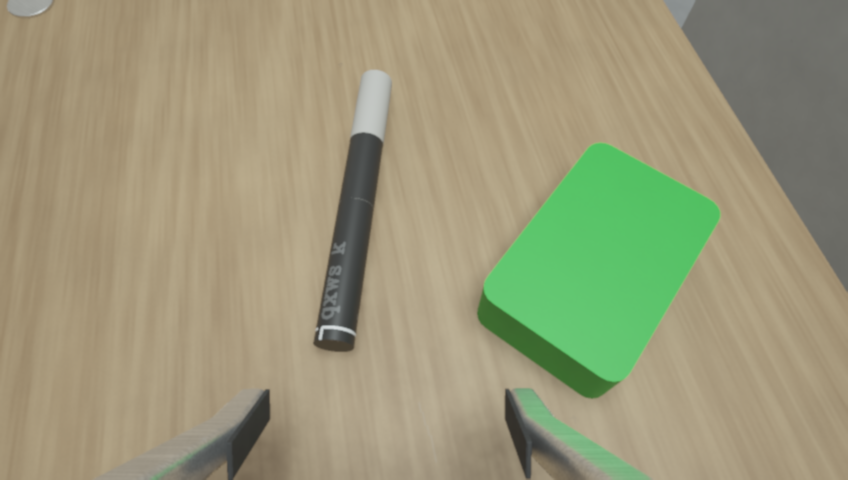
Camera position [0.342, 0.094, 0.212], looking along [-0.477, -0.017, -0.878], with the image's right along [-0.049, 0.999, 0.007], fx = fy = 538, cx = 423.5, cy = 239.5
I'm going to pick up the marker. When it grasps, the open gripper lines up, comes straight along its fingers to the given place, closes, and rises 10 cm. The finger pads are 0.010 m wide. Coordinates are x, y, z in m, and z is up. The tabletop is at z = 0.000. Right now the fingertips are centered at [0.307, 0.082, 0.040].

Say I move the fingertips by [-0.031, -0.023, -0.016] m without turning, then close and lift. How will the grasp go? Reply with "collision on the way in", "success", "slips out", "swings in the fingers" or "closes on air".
closes on air

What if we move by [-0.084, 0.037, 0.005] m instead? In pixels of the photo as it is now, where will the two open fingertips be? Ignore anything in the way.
[405, 178] and [598, 179]

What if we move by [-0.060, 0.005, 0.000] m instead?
[313, 235] and [513, 235]
